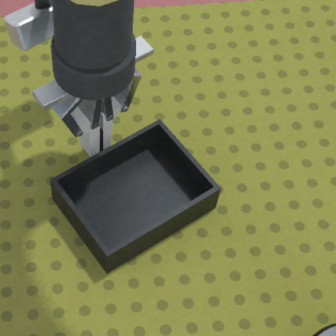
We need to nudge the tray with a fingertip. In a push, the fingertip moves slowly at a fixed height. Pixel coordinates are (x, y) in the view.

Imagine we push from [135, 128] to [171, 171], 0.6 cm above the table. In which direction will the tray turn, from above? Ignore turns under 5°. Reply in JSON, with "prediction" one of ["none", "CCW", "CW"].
{"prediction": "CW"}
